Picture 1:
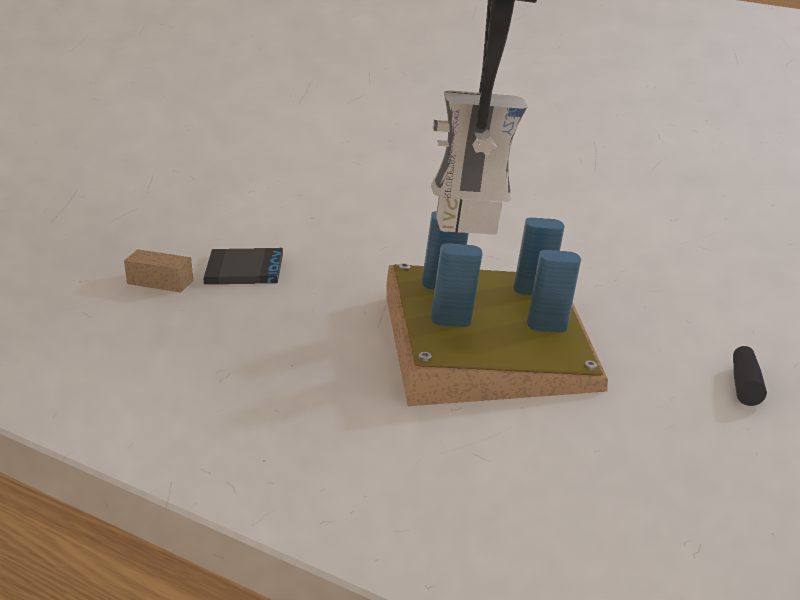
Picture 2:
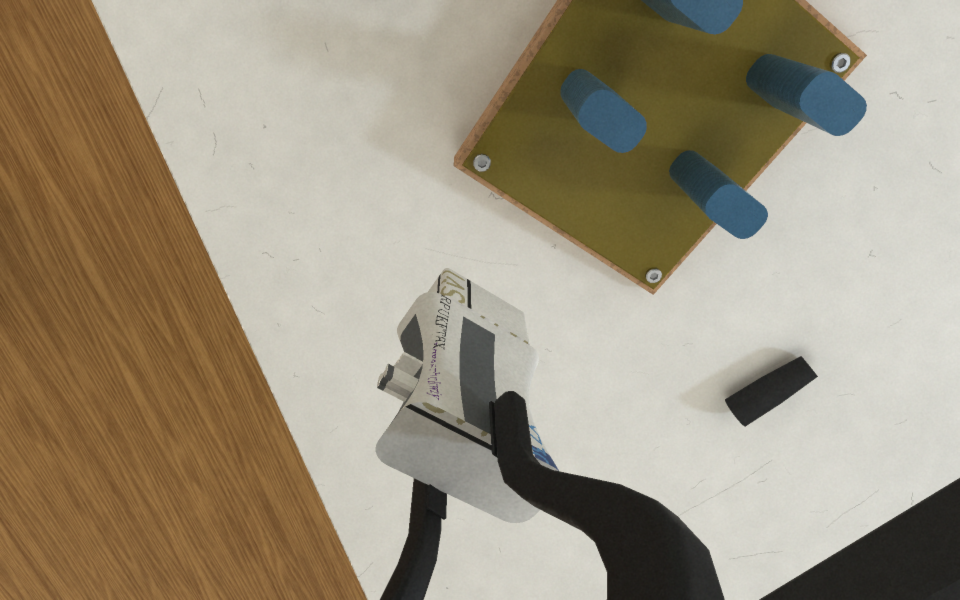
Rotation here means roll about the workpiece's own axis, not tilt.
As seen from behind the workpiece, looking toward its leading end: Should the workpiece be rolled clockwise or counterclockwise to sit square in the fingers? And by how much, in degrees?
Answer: Clockwise, 9°
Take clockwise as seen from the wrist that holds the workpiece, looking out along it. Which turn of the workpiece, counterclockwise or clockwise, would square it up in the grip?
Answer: Clockwise
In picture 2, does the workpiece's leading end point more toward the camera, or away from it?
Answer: Away
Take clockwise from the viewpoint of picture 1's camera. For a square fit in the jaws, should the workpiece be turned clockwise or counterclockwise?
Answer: Clockwise
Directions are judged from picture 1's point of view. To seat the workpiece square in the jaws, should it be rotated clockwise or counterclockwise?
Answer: Clockwise
